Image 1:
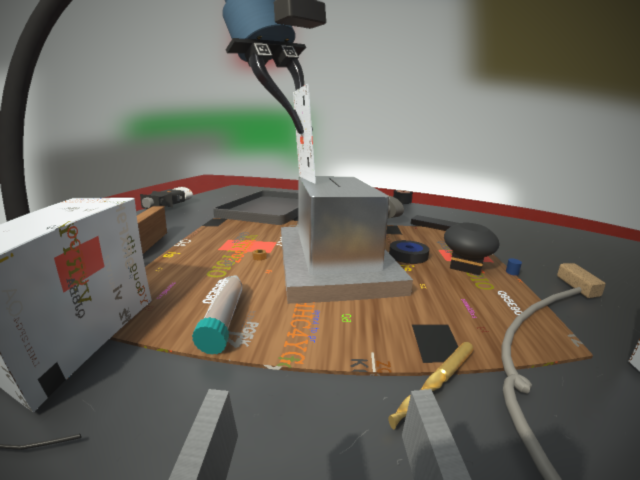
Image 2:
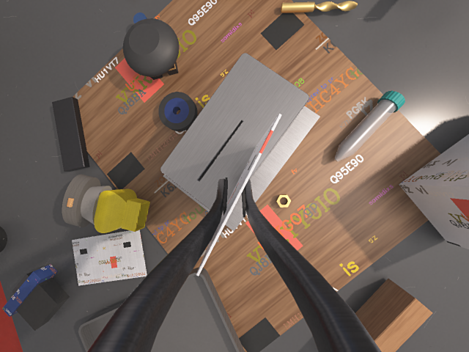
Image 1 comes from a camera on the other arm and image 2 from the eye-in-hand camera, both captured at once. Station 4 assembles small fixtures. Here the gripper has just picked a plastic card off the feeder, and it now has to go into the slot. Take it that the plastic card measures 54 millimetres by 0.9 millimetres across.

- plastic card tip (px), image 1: [306, 179]
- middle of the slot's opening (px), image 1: [334, 181]
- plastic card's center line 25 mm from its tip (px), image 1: [304, 153]
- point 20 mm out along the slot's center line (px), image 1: [334, 160]
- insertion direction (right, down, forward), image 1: [-0.02, 0.94, 0.33]
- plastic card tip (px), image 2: [239, 179]
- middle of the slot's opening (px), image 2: [220, 150]
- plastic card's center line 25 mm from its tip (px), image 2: [239, 182]
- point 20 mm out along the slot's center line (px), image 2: [214, 146]
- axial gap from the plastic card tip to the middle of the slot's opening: 1 mm
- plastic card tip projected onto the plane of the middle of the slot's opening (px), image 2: [239, 179]
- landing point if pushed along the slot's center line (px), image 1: [306, 180]
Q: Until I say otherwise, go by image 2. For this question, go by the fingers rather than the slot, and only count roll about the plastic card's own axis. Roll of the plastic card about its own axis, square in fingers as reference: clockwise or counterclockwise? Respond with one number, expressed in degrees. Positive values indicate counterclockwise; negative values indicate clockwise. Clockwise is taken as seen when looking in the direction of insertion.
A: -27
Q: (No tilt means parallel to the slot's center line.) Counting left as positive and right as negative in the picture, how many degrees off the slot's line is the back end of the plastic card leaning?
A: -4°
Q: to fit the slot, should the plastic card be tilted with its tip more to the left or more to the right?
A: right
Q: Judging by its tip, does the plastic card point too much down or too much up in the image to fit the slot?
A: up
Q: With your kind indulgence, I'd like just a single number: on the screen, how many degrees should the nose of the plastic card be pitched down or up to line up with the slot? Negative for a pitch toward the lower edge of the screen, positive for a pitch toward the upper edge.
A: -3°
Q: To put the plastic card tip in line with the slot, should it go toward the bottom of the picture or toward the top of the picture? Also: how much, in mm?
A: up, 21 mm
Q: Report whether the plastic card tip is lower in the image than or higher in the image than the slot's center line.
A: lower
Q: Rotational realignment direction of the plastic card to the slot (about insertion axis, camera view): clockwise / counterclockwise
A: clockwise
